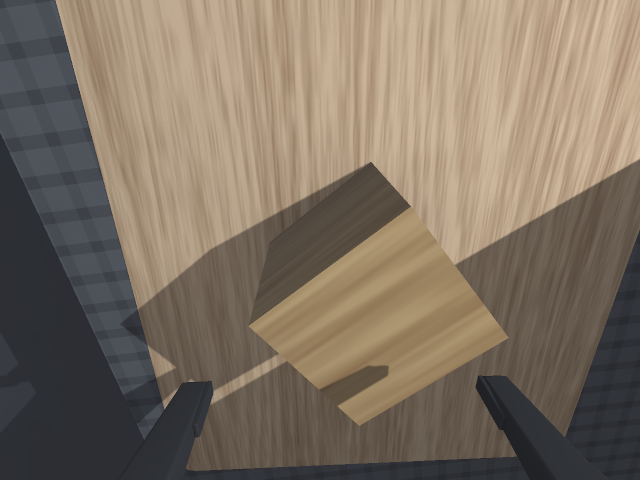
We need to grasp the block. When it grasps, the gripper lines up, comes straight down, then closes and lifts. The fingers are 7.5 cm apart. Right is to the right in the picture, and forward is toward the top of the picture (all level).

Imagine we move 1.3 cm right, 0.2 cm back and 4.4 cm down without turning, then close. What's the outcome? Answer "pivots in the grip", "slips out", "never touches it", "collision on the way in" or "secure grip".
collision on the way in

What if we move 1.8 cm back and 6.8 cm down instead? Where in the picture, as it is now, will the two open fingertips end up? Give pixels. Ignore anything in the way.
(252, 304) and (408, 301)

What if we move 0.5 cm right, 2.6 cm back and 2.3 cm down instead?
(250, 390) and (451, 386)

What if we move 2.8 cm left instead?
(112, 388) and (379, 382)

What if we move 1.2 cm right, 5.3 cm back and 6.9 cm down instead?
(281, 360) and (423, 357)

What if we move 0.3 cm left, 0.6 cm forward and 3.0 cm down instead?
(223, 308) and (433, 305)

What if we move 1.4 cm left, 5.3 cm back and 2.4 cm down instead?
(207, 442) and (393, 437)

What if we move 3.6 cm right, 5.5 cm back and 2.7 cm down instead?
(332, 434) and (509, 429)

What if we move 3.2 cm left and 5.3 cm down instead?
(166, 290) and (345, 287)
